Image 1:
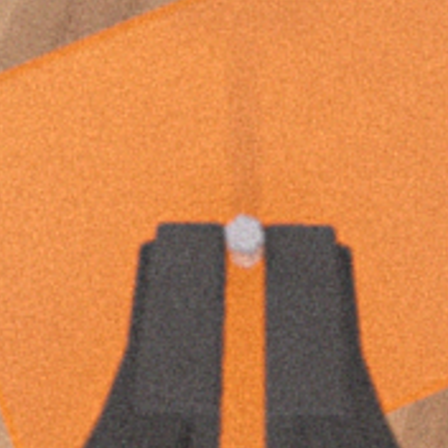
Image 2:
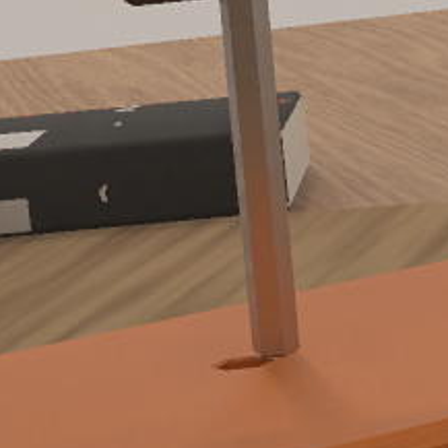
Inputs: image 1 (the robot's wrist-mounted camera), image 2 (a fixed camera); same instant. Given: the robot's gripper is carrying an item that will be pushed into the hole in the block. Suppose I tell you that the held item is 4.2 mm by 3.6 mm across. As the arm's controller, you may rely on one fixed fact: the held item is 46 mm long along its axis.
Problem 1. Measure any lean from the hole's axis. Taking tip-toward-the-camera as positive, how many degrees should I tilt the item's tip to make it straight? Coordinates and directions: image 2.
6 degrees

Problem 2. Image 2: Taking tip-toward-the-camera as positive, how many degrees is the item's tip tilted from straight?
-6 degrees

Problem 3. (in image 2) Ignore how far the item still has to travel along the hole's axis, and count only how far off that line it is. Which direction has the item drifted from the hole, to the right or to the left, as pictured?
It has drifted to the right.

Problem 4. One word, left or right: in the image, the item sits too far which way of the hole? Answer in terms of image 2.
right

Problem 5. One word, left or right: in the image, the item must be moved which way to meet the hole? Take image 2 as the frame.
left

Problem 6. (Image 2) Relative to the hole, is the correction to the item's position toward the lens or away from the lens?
Toward the lens
